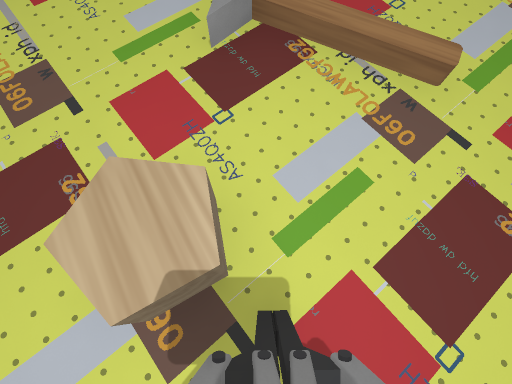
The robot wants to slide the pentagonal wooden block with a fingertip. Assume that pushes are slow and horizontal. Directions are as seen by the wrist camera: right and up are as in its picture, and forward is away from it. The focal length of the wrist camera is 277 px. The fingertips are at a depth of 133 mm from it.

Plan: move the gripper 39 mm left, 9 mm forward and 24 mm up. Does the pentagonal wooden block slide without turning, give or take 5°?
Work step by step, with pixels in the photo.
The push goes from (272, 321) to (195, 265).
In the photo, it goes mostly left.
The center of mass is at (154, 237). Projected to the push's height, it's at (163, 243).
The push's line passes through the center of mass.
Pushing left, through the center of mass, slides it with almost no turn.
Answer: Yes.

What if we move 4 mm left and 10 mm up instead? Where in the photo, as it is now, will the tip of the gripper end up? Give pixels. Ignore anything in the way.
(264, 301)
